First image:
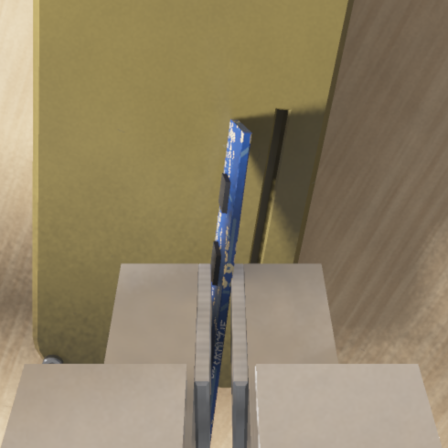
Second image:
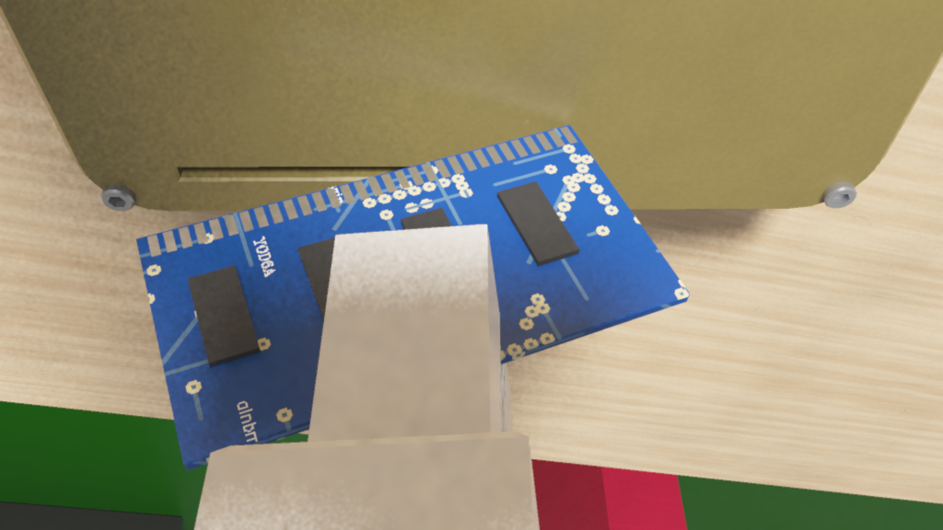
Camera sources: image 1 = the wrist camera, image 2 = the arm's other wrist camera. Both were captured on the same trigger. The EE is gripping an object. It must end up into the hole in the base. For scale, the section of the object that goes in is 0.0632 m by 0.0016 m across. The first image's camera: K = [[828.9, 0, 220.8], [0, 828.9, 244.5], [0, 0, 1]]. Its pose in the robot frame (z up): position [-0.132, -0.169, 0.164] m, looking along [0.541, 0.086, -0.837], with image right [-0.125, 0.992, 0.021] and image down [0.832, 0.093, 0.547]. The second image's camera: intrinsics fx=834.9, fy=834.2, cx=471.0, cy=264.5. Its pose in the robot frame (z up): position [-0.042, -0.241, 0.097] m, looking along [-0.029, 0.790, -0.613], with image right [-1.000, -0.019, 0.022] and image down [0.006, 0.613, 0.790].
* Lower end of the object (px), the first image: [215, 265]
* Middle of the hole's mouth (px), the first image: [260, 238]
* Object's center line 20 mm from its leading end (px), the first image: [220, 289]
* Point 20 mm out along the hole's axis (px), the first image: [265, 290]
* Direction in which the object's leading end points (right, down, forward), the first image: [-0.05, -0.21, 0.98]
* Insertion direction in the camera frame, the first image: [-0.02, -0.55, 0.84]
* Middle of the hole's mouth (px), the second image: [381, 173]
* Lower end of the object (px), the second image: [368, 180]
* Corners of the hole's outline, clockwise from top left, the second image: [178, 168], [580, 167], [578, 178], [182, 179]
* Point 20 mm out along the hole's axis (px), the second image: [375, 273]
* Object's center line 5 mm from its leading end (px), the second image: [379, 205]
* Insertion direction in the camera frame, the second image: [-0.02, -0.79, 0.61]
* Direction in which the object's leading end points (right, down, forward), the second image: [-0.38, -0.73, 0.57]
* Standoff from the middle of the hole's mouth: 11 mm
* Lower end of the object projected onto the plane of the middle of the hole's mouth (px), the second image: [372, 125]
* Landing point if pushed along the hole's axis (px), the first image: [214, 236]

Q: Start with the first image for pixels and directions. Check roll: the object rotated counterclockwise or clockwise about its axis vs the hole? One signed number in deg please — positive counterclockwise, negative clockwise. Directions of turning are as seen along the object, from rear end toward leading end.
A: -1

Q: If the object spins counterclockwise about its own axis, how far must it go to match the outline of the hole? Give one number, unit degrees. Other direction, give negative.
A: +1

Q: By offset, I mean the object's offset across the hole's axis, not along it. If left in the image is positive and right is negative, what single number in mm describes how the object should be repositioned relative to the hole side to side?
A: -10 mm

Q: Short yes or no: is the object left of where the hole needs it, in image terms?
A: Yes

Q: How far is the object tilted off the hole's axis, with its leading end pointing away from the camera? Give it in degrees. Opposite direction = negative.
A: +21

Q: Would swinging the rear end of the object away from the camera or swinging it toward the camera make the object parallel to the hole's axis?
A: Away

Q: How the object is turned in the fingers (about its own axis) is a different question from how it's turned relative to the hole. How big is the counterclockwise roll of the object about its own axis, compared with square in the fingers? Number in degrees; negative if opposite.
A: -7

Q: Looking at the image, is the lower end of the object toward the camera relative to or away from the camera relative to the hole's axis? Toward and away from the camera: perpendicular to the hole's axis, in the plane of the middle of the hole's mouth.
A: Toward

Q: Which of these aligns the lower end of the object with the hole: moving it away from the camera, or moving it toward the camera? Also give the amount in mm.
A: Away, 1 mm

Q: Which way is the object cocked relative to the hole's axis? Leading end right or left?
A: Left
